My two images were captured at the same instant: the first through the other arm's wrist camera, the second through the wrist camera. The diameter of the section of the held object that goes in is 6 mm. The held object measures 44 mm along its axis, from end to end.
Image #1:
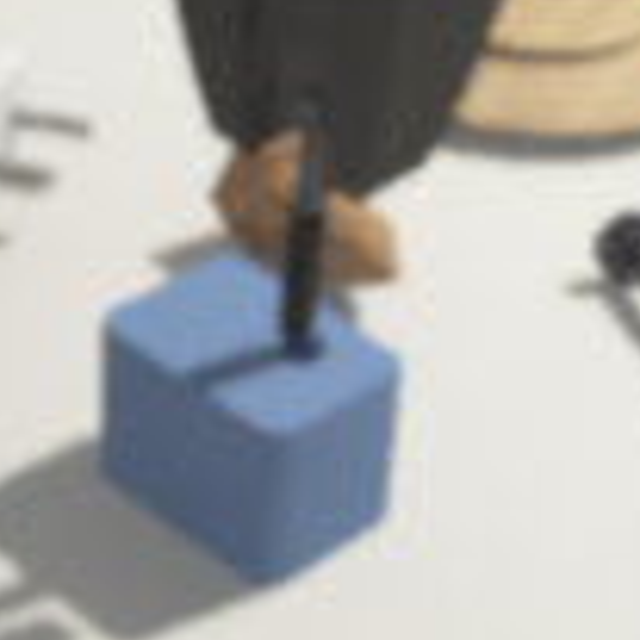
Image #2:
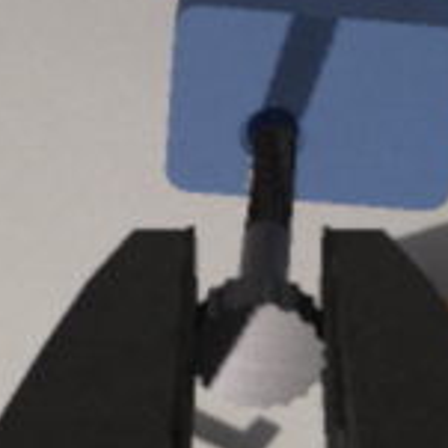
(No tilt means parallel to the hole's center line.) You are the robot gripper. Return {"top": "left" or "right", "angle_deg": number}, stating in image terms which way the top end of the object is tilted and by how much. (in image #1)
{"top": "right", "angle_deg": 2.4}

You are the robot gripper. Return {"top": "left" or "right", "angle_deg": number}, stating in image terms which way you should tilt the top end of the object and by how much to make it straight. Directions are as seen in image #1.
{"top": "left", "angle_deg": 2.4}

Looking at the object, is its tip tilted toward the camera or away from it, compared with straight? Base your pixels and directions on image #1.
away
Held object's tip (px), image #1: (294, 330)
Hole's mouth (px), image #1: (297, 346)
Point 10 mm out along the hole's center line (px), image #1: (301, 291)
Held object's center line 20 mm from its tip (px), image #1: (308, 219)
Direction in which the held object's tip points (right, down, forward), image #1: [-0.14, 0.85, 0.51]
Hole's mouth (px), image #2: (273, 134)
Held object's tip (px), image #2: (275, 142)
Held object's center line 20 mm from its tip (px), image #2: (268, 226)
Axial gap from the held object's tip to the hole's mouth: 3.1 mm
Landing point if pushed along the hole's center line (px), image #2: (275, 130)
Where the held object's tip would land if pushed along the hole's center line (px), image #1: (293, 347)
